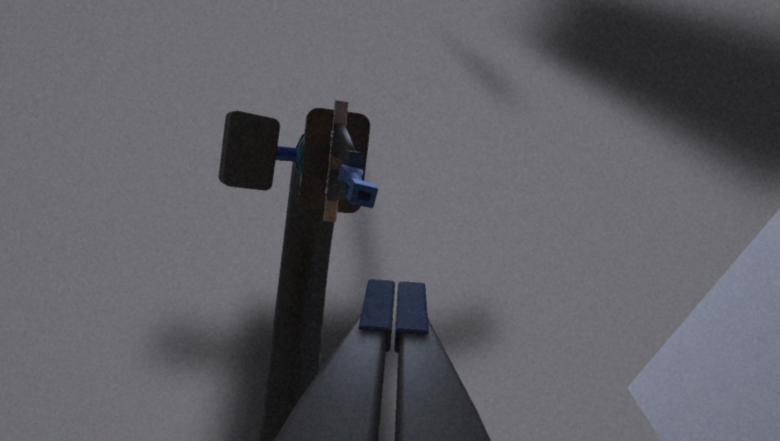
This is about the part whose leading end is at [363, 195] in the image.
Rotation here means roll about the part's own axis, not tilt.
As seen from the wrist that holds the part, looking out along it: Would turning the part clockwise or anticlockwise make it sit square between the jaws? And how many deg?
7.9° clockwise
